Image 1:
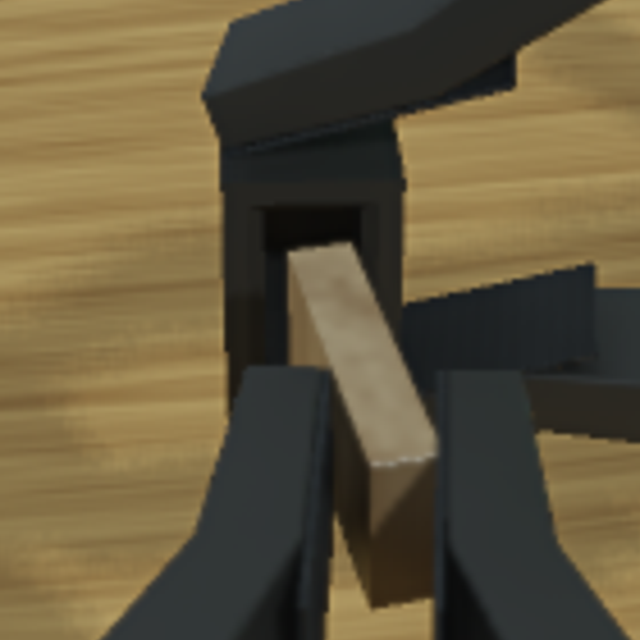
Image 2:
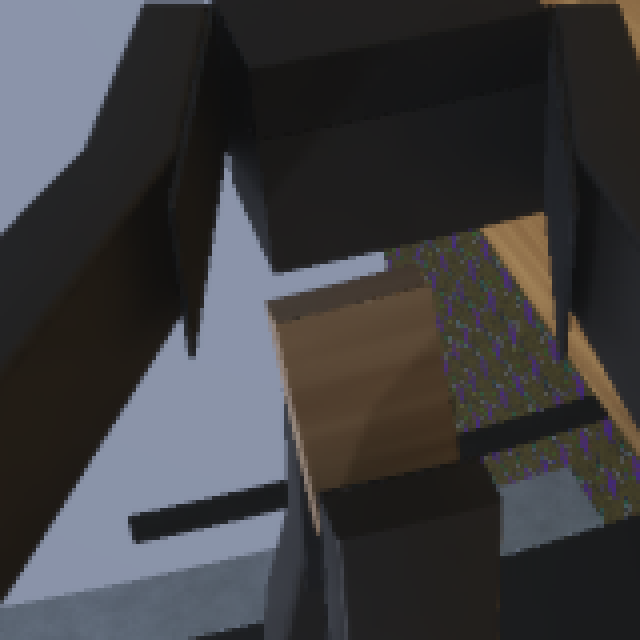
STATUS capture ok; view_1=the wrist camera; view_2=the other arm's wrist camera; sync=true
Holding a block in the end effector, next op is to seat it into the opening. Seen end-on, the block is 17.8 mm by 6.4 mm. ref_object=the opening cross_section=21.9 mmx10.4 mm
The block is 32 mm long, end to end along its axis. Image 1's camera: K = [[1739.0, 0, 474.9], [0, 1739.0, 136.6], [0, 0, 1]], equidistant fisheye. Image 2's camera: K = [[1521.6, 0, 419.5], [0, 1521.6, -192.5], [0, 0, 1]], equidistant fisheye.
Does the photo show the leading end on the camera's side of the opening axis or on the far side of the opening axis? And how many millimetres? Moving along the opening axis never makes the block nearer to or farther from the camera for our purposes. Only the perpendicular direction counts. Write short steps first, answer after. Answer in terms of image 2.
Image 2: leading end at (346, 293), opening at (389, 197)
Image 1: leading end at (319, 318), opening at (312, 304)
Let g be the gap along the axis, d the offset away from image 2's camera, and s the offset to the right in image 2
s ≈ -5.6 mm
In image 2 it looks 10.4 mm out along the axis: 0.85 g - 0.53 d - 0.01 s = 10.4
In image 1 it looks 0.6 mm across the axis (right is positive): -0.99 d + 0.17 s = 0.6
Solving: g = 11.2 mm, d = -1.6 mm
Final answer: Camera's side, 1.6 mm
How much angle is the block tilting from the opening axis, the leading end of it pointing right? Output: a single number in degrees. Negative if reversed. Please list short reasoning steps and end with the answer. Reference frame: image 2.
Leading end at (346, 293)
20 mm back along its center line: (375, 440)
If it were straight, that would be at (360, 426)
The difference has a component of 14.4 px right
At about 8.49 px/mm, that's 14.4 / 8.49 = 1.7 mm
Its back end leans asin(1.7 / 20) = 5° that way, so its leading end points left
Final answer: -5
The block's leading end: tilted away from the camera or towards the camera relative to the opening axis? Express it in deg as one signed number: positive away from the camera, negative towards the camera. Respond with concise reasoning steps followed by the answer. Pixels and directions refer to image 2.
Leading end at (346, 293)
20 mm back along its center line: (375, 440)
If it were straight, that would be at (360, 426)
The difference has a component of 17.2 px towards the camera
At about 5.41 px/mm, that's 17.2 / 5.41 = 3.2 mm
Its back end leans asin(3.2 / 20) = 9° that way, so its leading end points away from the camera
Final answer: +9
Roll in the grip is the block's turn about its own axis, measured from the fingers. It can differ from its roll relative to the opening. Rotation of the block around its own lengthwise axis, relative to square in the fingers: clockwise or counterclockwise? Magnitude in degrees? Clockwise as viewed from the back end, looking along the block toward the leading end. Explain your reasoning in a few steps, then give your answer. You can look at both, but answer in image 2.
Across its leading end, its midline runs from (269, 312) to (422, 273)
Square in the fingers, that would run from (269, 311) to (422, 273)
So it's rolled about 1° clockwise
Final answer: Clockwise, 1°
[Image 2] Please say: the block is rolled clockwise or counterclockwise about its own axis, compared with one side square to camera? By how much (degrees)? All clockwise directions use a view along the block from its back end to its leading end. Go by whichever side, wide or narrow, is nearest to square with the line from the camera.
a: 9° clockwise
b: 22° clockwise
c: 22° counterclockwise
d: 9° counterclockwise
a
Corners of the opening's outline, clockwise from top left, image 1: (263, 219), (362, 217), (359, 383), (266, 386)
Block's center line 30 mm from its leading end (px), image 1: (398, 516)
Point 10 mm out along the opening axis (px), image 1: (317, 357)
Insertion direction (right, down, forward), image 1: [-0.13, -0.48, 0.87]
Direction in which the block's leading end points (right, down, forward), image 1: [-0.30, -0.50, 0.81]
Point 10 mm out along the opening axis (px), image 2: (394, 271)
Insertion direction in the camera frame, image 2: [-0.06, -0.95, -0.30]
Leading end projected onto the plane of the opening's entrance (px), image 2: (338, 209)
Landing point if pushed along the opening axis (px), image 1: (314, 259)
